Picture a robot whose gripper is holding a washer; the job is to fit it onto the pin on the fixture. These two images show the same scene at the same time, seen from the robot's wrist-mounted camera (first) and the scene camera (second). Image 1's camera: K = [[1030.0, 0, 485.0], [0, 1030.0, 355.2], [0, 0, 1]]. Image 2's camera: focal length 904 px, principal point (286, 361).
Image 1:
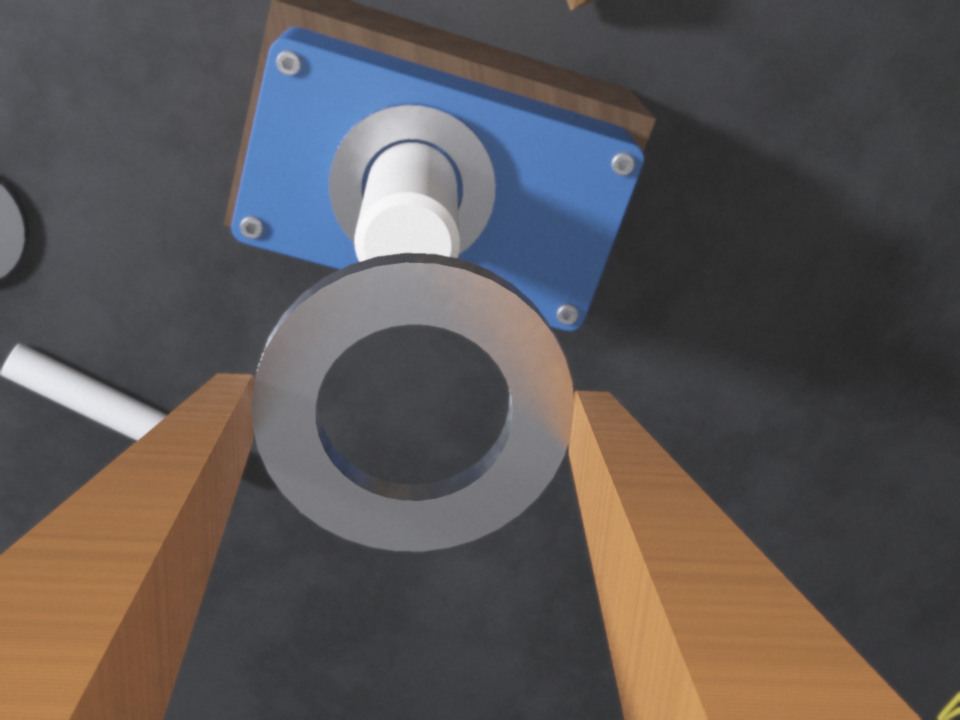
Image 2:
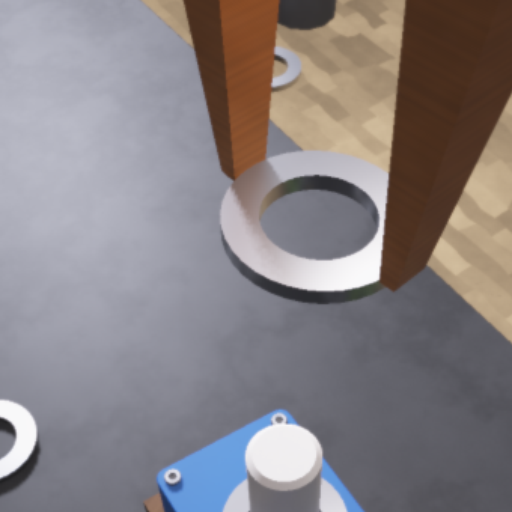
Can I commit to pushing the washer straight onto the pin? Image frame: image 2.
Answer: Not yet. Swing the washer's tail end 3 deg left, pivoting on its leading end. Shift the washer 8.1 mm left and 3.8 mm closer to the camera. Then push it straight on.
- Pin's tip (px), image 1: (407, 246)
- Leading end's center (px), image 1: (414, 401)
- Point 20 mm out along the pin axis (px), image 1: (404, 278)
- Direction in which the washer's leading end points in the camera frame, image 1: [-0.07, -0.40, 0.92]
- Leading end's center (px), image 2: (318, 230)
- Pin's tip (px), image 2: (284, 453)
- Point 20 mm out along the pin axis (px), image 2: (283, 416)
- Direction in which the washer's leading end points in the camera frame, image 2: [-0.04, 0.60, 0.80]
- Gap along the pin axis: 90.4 mm
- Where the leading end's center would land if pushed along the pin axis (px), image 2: (310, 442)
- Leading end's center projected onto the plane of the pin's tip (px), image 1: (423, 211)
